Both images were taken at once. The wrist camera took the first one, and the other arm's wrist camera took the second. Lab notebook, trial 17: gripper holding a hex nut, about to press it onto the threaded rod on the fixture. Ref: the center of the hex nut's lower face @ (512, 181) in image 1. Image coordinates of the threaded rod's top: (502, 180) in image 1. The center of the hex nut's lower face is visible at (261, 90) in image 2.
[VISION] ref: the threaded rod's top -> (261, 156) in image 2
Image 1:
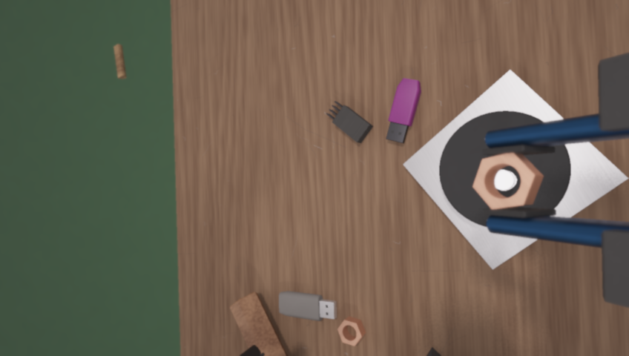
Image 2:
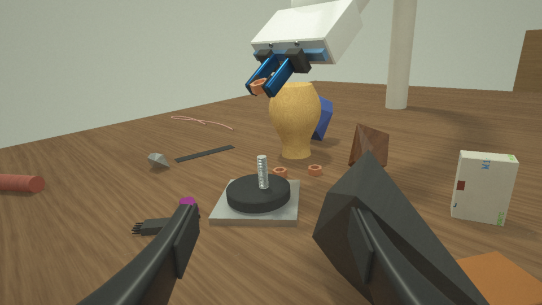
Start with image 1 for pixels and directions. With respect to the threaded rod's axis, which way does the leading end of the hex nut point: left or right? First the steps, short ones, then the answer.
Leading end at (512, 181)
10 mm back along its center line: (500, 181)
If it were straight, that would be at (511, 181)
The difference has a component of 11.0 px left
At about 3.71 px/mm, that's 11.0 / 3.71 = 3.0 mm
Its back end leans asin(3.0 / 10) = 17° that way, so its leading end points right
=> right
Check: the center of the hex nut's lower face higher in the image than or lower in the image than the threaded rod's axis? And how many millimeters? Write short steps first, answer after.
Leading end at (512, 181), threaded rod at (502, 180)
Gap along the axis ≈ 63.2 mm
Pushed straight on, it lands at (516, 181)
Its miss has a component of 1.5 px down in the image
Scale that way ≈ 2.13 px/mm
Offset = 1.5 / 2.13 = 0.7 mm
=> lower, 0.7 mm
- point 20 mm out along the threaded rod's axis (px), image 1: (500, 180)
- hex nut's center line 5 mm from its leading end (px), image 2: (260, 85)
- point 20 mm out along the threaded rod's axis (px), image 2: (260, 137)
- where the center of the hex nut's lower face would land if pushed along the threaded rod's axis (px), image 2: (266, 154)
